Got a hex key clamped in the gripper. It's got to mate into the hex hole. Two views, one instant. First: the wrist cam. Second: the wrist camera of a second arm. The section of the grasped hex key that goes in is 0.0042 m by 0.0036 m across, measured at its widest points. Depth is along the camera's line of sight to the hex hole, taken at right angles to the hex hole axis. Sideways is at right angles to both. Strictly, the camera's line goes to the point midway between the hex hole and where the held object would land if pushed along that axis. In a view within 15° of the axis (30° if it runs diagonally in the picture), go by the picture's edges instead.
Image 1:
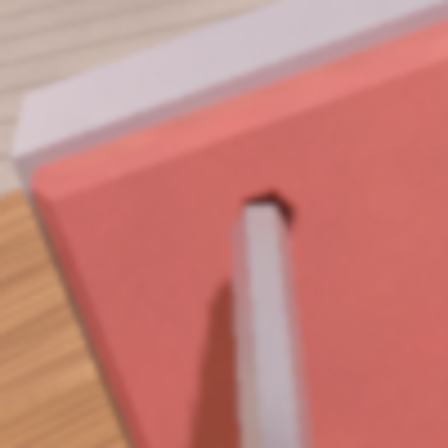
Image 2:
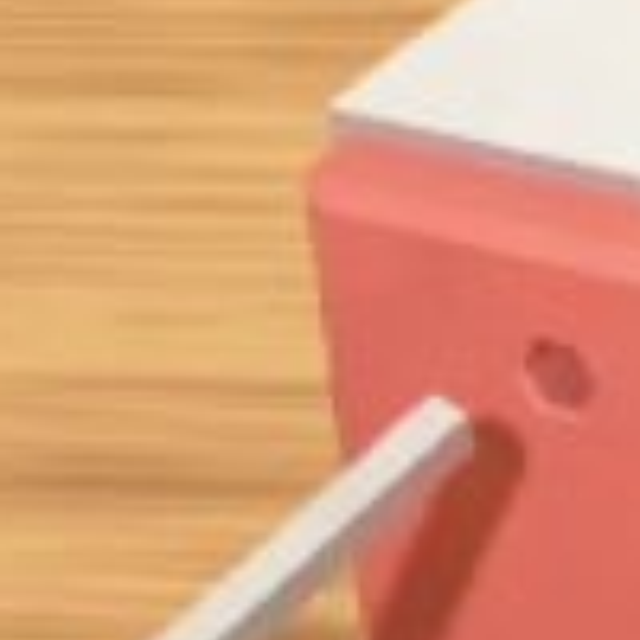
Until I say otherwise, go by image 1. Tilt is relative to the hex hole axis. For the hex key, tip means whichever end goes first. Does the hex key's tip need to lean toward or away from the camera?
It needs to lean away from the camera.

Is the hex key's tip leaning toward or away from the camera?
It's leaning toward the camera.

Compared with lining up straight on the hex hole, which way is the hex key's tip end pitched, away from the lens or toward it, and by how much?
Toward the lens, 2°

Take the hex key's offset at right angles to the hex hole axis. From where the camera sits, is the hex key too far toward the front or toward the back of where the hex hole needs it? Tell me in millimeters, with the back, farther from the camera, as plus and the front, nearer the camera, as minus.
-2.7 mm

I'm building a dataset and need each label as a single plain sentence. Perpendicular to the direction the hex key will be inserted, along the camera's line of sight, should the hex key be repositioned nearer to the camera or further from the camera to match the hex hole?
It should be repositioned further from the camera.

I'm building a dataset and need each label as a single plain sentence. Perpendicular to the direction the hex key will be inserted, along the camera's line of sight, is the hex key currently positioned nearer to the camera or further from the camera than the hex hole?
It is positioned nearer to the camera.

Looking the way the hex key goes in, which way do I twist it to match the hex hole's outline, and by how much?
Counterclockwise, 20°

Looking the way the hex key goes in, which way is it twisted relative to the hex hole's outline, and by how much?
Clockwise, 20°

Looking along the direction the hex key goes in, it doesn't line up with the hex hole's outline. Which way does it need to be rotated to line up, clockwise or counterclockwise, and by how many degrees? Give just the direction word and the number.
counterclockwise 20

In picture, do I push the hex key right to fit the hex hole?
Yes
